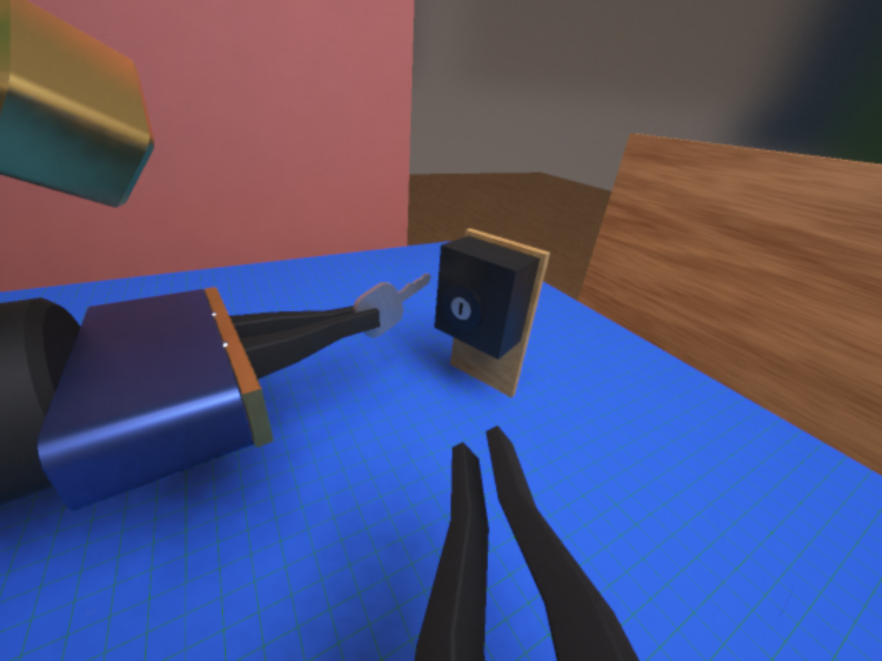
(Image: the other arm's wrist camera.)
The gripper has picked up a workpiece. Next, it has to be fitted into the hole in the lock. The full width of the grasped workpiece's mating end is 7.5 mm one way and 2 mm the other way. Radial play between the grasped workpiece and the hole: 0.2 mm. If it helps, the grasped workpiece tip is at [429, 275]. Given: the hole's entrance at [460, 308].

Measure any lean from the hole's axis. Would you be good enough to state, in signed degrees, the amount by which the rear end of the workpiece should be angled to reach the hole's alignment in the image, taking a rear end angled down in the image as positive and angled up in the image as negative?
-9.4°
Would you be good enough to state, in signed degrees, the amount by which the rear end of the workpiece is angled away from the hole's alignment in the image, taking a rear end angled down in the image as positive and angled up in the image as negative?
+9.4°
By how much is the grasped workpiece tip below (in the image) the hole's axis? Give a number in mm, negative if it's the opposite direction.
-25
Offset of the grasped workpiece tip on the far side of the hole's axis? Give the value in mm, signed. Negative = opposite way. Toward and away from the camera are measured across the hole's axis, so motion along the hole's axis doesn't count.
8
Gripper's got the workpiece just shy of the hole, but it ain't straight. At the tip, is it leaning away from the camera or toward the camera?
Toward
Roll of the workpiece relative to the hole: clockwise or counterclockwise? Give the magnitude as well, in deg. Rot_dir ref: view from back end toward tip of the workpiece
Unclear from this view: somewhere between 1.0 degrees counterclockwise and 34.0 degrees counterclockwise. A closer look or another angle would help.
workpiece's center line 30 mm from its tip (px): [389, 303]
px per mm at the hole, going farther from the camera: 1.3
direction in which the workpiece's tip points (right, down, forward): [0.72, -0.57, 0.39]
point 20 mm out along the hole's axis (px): [438, 321]
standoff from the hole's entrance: 3 mm
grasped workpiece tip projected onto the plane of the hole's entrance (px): [432, 274]
